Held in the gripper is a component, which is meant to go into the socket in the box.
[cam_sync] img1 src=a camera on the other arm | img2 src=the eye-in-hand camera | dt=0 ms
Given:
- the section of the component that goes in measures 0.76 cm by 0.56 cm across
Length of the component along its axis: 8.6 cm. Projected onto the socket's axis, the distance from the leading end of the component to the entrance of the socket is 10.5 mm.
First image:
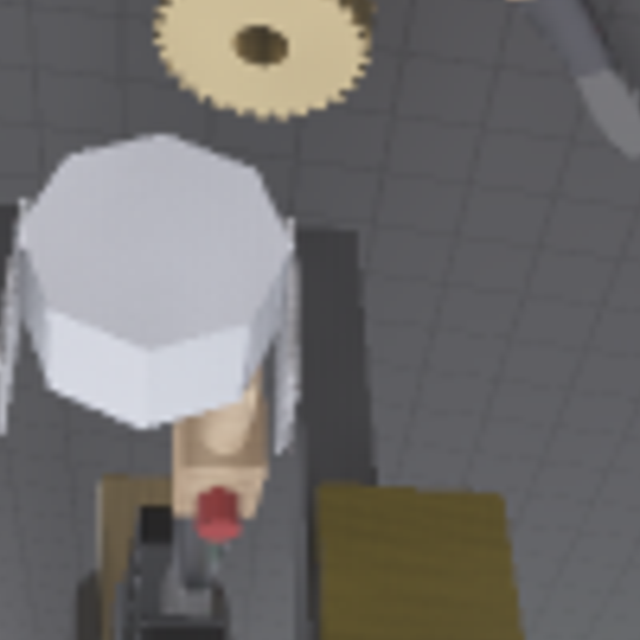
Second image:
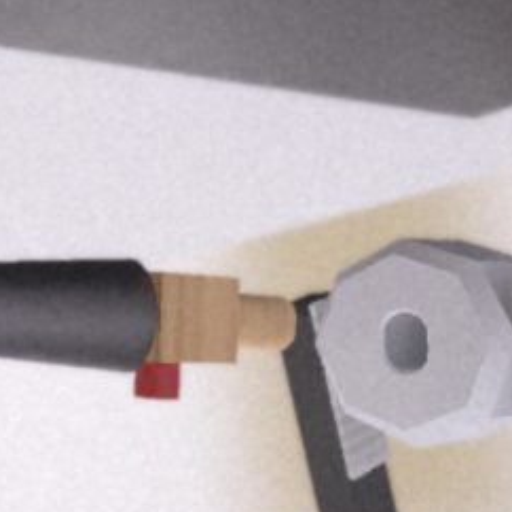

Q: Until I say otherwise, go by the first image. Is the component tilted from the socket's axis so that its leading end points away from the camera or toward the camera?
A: Toward

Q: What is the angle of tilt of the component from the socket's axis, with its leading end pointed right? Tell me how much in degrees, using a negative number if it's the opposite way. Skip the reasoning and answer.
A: 2

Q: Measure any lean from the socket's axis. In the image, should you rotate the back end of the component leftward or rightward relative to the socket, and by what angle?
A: Rightward, 2°

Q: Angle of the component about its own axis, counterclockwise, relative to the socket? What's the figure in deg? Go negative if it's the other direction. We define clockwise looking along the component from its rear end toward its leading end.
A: -4

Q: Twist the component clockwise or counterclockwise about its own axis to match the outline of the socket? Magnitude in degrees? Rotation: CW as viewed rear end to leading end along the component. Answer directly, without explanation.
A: Counterclockwise, 4 degrees

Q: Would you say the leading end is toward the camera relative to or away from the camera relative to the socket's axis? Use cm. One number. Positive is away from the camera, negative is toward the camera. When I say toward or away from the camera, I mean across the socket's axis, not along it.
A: 0.37
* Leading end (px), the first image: (237, 364)
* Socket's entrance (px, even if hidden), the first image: (143, 328)
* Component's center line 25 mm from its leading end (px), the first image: (215, 462)
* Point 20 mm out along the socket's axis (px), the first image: (137, 423)
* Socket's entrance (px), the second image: (403, 341)
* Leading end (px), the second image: (278, 323)
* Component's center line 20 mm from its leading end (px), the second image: (181, 318)
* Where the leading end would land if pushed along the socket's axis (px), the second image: (326, 321)
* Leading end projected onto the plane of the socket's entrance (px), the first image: (245, 313)

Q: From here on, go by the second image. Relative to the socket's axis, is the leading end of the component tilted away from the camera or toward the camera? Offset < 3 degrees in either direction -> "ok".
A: ok
